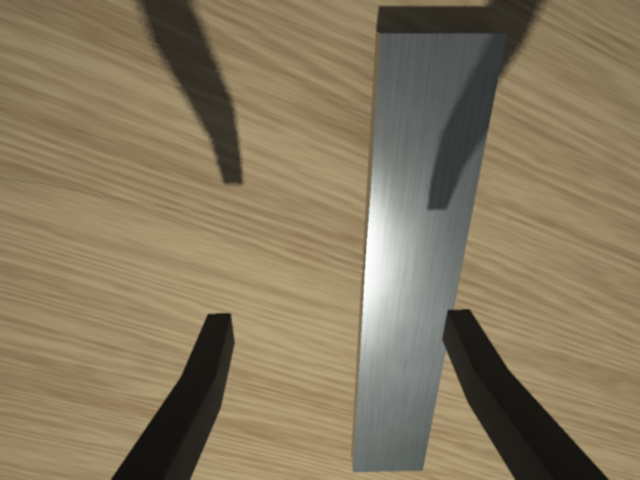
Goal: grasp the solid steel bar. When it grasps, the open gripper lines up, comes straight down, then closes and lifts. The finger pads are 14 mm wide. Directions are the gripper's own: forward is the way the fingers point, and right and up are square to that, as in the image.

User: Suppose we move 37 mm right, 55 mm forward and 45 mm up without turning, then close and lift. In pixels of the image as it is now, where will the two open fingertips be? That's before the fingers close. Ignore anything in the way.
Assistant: (332, 154) and (510, 153)

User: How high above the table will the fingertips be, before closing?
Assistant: 5 mm

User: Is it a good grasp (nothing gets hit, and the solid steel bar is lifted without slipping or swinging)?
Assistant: No.

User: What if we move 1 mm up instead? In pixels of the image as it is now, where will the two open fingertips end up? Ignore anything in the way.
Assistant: (232, 327) and (444, 323)

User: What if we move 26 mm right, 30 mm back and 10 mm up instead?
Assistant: (306, 373) and (571, 367)

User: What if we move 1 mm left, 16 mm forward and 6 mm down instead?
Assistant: (239, 313) and (429, 310)

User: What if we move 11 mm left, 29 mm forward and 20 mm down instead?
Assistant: (221, 321) and (393, 318)
